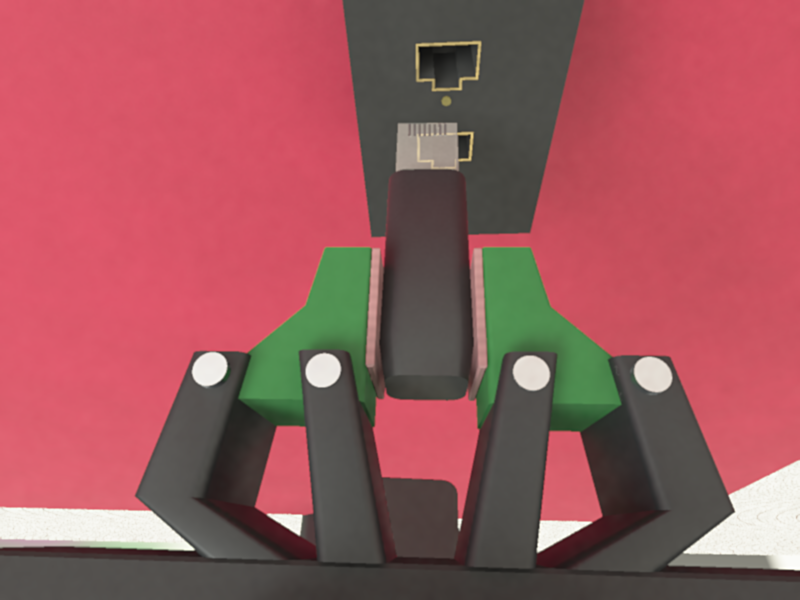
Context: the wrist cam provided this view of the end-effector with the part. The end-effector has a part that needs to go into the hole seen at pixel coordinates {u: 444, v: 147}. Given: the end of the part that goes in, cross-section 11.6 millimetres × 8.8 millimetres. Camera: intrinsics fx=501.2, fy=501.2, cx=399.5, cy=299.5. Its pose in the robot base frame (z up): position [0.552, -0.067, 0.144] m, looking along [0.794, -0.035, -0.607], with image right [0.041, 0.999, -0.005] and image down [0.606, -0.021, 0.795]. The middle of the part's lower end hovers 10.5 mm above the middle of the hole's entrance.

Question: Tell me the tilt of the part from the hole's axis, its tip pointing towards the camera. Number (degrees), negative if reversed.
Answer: +5.2
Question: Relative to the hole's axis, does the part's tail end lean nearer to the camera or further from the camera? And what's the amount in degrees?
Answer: further, 5.2 degrees
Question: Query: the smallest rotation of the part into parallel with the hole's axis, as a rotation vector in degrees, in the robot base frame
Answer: [-2, -5, 0]
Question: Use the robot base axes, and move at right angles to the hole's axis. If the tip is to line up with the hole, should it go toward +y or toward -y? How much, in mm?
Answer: +y, 4.4 mm
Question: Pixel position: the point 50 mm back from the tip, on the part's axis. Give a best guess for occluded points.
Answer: (426, 358)
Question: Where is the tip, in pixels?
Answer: (427, 135)
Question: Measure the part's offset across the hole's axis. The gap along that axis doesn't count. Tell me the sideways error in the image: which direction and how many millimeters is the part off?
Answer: Left, 3.6 mm
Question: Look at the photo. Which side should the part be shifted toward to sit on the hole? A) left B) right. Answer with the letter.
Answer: B
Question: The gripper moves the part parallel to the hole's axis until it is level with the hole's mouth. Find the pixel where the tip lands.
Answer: (425, 106)
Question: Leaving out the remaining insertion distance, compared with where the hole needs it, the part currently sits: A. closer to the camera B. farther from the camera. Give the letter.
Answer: A
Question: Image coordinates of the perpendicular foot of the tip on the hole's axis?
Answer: (447, 176)
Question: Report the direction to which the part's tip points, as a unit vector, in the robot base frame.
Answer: [-0.09, 0.03, -1.00]
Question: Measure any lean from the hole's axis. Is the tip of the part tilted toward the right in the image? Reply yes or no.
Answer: yes
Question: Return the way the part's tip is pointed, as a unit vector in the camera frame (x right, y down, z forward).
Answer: [0.03, -0.85, 0.53]
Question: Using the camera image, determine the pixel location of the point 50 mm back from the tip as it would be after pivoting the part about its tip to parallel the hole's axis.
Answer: (437, 342)
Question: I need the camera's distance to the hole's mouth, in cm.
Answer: 12.3 cm
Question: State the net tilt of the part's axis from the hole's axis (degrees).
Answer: 5.7 degrees
